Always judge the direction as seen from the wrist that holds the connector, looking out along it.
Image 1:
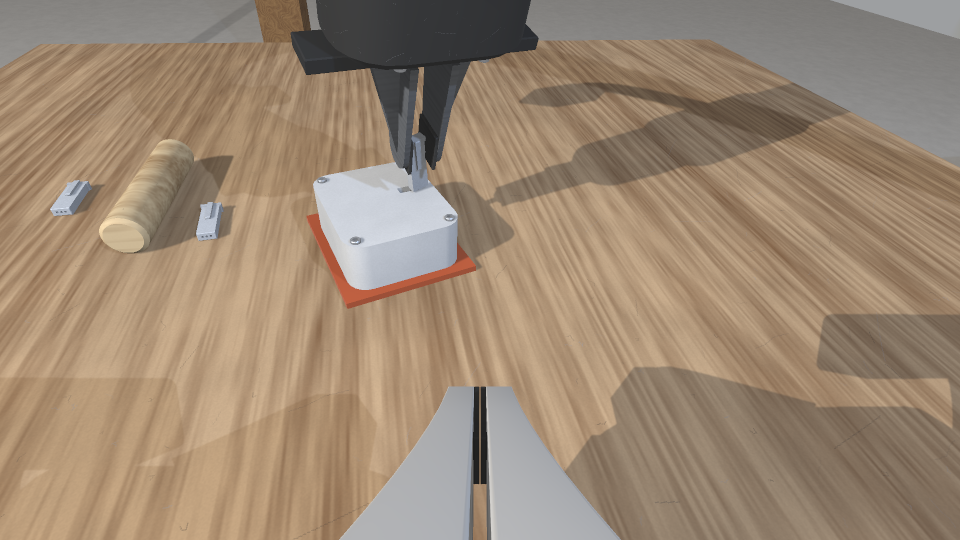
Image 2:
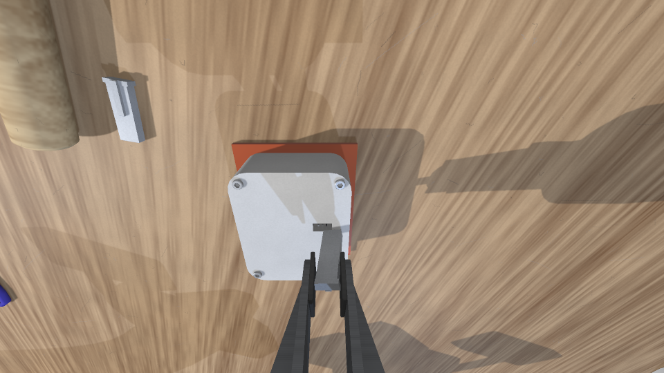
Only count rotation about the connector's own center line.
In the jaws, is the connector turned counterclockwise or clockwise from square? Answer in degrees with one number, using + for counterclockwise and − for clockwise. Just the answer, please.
11
